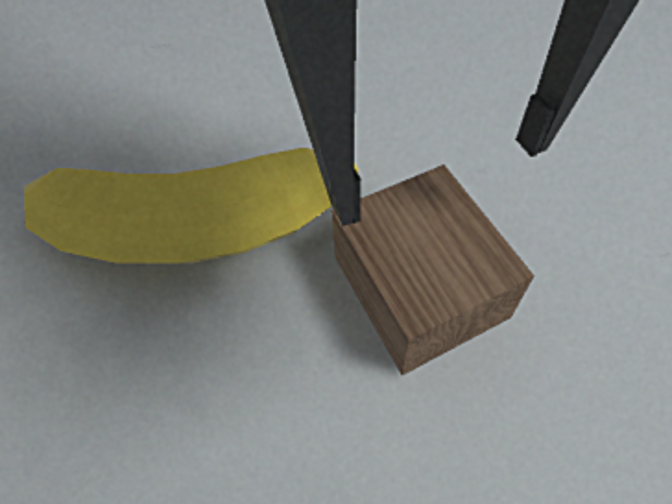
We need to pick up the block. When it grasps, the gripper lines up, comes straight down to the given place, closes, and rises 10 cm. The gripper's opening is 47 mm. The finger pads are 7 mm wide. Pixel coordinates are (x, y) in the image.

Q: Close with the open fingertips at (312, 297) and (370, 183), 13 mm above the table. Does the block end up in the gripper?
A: No.
